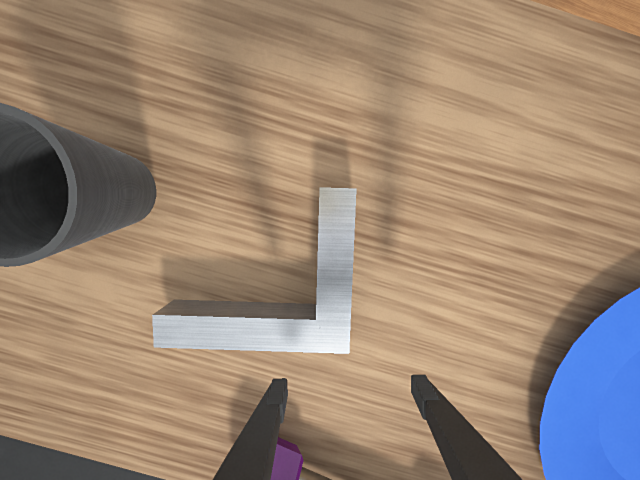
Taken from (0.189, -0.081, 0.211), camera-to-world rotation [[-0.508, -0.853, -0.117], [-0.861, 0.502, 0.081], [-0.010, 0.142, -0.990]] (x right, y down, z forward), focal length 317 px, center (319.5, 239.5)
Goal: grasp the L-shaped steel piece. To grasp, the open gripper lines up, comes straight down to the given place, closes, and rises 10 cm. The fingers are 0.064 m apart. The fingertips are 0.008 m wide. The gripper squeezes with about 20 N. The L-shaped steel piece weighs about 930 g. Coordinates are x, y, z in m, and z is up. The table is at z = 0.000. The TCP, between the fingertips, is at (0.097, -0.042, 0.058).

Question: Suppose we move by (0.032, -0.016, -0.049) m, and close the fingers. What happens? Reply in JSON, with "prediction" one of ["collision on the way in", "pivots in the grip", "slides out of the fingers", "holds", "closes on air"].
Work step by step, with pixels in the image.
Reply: Open fingertips: (291, 293) and (388, 290)
Their height above the table: 0.010 m
Way in: clear.
The fingers overlap it by 0.019 m from their tips.
Width at the pads: 0.021 m
Once gripped, the pads press on it head-on.
Weight: about 930 g
Center of mass: (286, 296), 0.031 m horizontally from the middle of where it's gripped
The pads can hold that.
Answer: {"prediction": "holds"}
